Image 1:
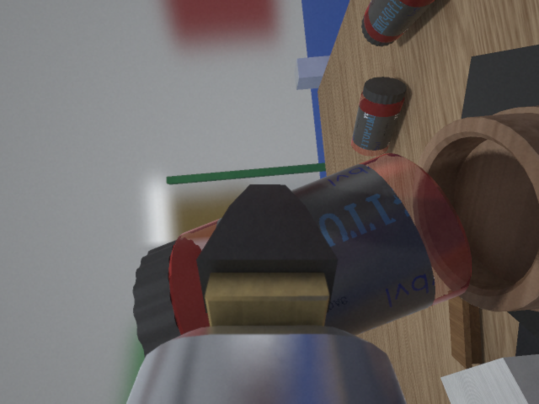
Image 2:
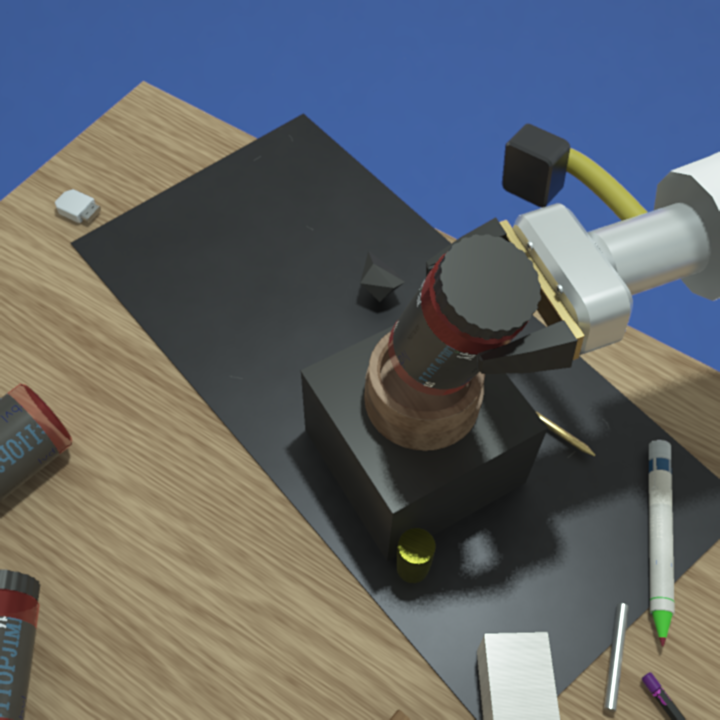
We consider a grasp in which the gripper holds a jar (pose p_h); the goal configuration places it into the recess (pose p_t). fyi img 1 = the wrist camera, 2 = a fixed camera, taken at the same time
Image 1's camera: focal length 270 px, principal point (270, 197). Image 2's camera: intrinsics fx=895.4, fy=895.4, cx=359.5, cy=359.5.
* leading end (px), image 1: (415, 220)
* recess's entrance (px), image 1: (461, 212)
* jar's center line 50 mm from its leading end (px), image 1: (295, 267)
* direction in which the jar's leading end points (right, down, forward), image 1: [0.93, -0.37, -0.01]
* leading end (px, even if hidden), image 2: (432, 352)
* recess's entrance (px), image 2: (426, 369)
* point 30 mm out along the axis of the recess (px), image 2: (430, 342)
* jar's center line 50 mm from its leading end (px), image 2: (459, 320)
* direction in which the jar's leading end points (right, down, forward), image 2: [-0.22, 0.35, 0.91]
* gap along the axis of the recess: 19.2 mm
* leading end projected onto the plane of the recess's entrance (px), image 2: (430, 368)
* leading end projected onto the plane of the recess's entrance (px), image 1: (464, 216)

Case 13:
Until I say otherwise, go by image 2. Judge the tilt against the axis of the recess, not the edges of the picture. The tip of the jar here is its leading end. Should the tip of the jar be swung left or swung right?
It should be swung right.

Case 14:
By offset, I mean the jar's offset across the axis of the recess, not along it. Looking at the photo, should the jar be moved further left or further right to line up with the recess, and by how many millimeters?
Further left, 2.0 mm

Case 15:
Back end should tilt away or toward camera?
away

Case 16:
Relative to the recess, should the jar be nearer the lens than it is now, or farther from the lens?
Nearer
